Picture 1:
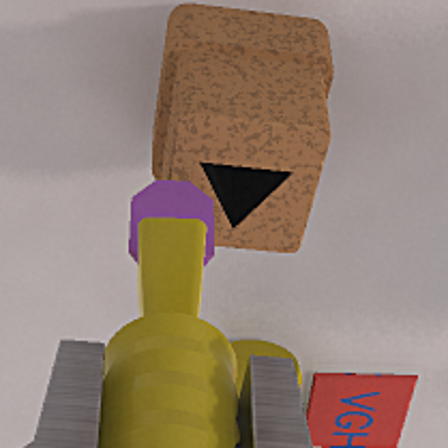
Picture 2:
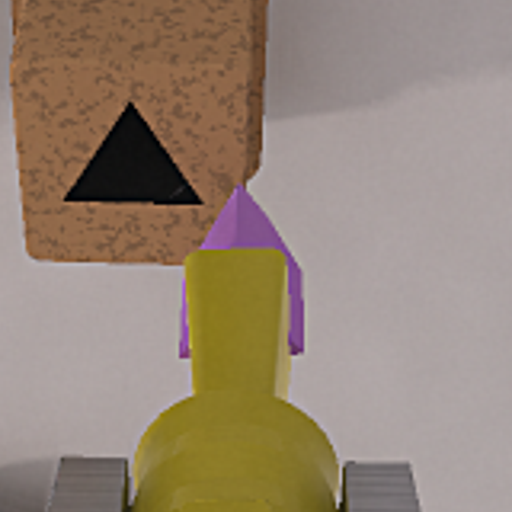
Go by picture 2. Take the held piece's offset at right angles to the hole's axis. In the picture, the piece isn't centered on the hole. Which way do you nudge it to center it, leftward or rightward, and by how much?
Leftward, 12.8 mm
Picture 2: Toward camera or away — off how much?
1.1 mm away from the camera.
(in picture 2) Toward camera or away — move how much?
1.1 mm toward the camera.
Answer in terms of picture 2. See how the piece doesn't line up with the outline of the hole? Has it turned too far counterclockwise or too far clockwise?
counterclockwise
